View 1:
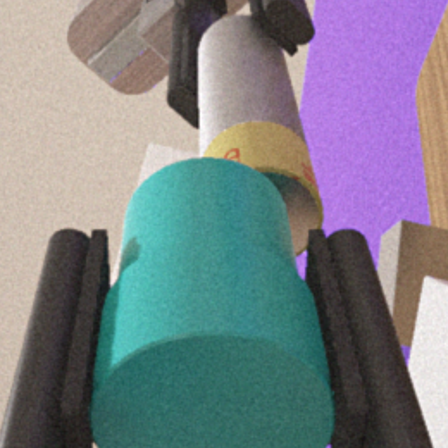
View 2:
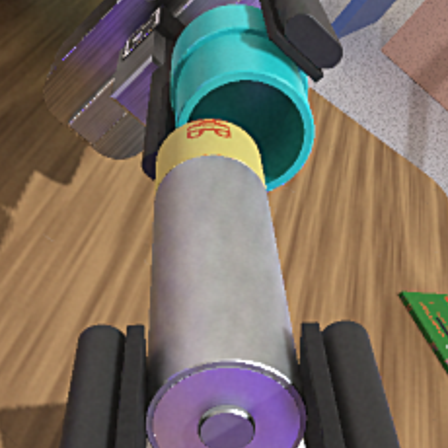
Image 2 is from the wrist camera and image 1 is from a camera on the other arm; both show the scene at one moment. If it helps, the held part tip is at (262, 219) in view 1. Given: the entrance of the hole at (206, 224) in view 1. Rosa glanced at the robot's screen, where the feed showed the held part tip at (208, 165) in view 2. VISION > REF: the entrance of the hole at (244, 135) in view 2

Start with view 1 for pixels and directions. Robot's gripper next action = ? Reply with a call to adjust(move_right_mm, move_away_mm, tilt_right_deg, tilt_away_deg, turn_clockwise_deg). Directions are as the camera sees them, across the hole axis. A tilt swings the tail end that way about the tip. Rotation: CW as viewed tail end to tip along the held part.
adjust(-9.6, -0.2, 0, -2, 0)
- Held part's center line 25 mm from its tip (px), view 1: (252, 143)
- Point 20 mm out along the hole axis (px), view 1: (204, 158)
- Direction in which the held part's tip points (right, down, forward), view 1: [-0.01, 0.42, -0.91]
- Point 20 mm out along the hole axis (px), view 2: (251, 183)
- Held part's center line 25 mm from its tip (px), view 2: (213, 233)
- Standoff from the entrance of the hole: 0.4 mm
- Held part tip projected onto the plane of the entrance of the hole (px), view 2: (208, 164)
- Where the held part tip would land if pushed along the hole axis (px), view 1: (262, 220)

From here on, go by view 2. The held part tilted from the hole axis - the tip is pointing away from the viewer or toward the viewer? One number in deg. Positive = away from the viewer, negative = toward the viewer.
-1
